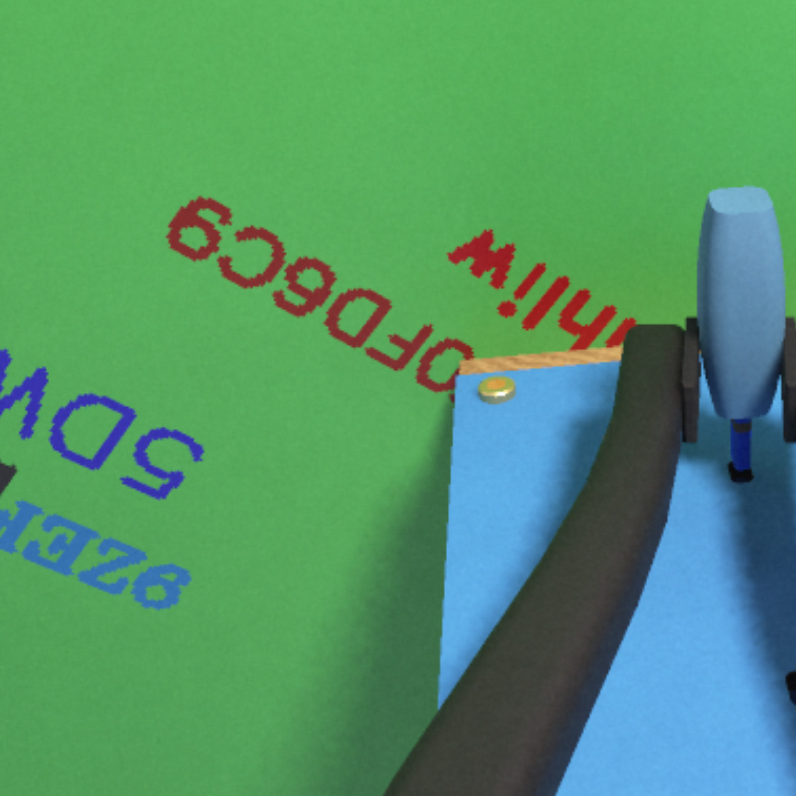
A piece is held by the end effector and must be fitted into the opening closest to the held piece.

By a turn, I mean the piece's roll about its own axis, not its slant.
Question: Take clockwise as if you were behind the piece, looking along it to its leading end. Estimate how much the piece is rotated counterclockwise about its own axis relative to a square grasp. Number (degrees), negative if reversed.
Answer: 10

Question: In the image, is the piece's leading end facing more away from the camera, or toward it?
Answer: away
